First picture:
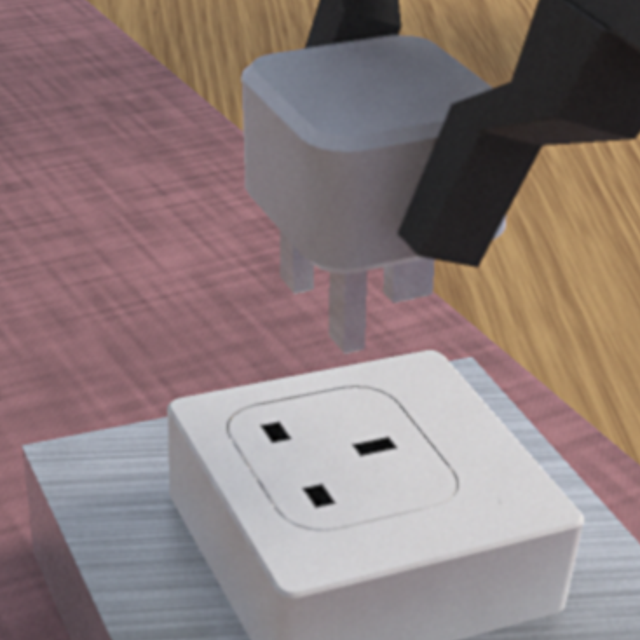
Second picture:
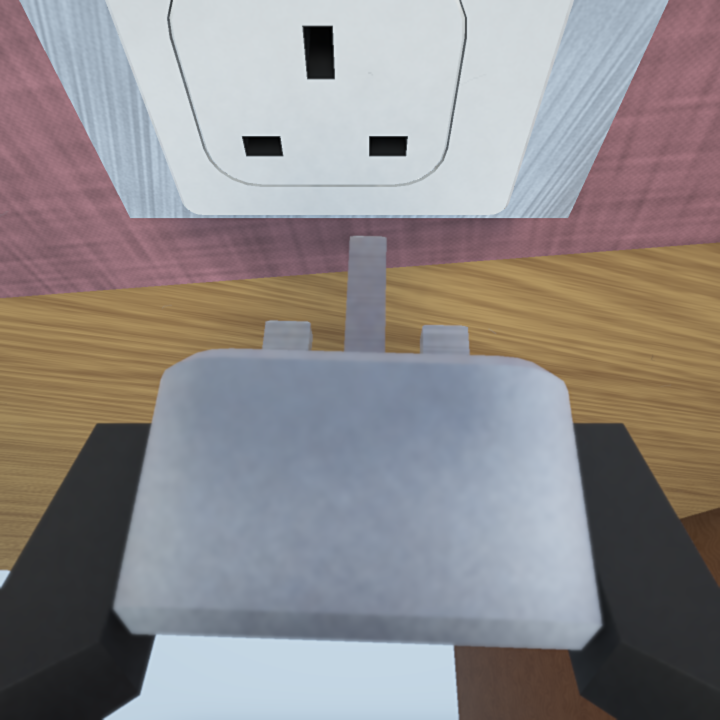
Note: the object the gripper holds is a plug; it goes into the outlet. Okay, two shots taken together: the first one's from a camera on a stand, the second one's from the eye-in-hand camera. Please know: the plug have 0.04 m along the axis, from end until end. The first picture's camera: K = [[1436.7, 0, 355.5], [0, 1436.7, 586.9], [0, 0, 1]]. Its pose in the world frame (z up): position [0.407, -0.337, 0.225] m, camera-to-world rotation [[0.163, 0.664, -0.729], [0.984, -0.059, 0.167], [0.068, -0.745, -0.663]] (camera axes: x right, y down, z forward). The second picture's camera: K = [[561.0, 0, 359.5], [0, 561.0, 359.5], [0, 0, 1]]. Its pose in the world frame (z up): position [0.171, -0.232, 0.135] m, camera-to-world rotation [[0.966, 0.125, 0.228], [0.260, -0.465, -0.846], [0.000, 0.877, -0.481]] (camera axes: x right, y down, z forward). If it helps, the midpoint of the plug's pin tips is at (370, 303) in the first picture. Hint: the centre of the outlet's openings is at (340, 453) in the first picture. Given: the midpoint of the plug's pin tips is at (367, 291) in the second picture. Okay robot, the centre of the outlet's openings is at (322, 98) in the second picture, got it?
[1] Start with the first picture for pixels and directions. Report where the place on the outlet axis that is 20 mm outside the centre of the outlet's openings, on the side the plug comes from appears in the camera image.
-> (347, 368)
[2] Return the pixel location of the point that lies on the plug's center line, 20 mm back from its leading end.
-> (373, 199)
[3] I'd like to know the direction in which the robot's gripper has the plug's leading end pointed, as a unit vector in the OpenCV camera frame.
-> [-0.02, 0.76, 0.66]
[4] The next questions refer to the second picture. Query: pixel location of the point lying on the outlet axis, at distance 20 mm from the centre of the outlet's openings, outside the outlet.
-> (317, 189)
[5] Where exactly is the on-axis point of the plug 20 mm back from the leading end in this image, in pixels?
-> (362, 441)
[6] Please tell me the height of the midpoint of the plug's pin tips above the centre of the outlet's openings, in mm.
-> 38.1
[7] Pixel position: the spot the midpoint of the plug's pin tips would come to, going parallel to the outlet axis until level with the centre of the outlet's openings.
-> (365, 98)
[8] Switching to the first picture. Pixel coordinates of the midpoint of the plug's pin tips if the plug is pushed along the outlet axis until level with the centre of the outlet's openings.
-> (355, 473)
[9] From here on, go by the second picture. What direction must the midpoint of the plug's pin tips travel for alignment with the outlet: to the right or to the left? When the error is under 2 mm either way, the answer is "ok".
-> left
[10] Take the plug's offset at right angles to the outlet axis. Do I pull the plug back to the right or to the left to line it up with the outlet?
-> left
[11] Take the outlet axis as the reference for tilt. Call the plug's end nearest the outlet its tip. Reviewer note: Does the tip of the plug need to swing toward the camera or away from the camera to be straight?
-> The tip needs to swing 2° away from the camera.
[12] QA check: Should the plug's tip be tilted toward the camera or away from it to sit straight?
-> The tip should be tilted 2° away from the camera.
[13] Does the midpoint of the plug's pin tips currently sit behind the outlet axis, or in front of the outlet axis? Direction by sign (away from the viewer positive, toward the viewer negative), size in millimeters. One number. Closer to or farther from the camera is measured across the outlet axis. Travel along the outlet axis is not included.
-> -0.4
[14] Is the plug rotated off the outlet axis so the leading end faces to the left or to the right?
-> right
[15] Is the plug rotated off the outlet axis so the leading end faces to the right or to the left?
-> right
